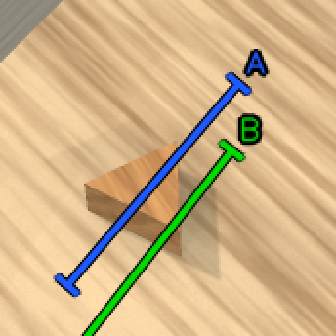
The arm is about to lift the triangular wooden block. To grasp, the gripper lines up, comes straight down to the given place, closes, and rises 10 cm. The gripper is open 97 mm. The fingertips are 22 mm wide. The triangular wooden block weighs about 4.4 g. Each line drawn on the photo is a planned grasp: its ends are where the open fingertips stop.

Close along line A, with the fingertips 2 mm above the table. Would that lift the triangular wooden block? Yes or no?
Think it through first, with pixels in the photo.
Open fingertips: (67, 285) and (238, 83)
Way in: clear.
The fingers overlap it by 12 mm from their tips.
Width at the pads: 29 mm
Once gripped, the pads press on it head-on.
Weight: about 4.4 g
Center of mass: (148, 197), 4 mm horizontally from the middle of where it's gripped
The pads can hold that.
Answer: Yes
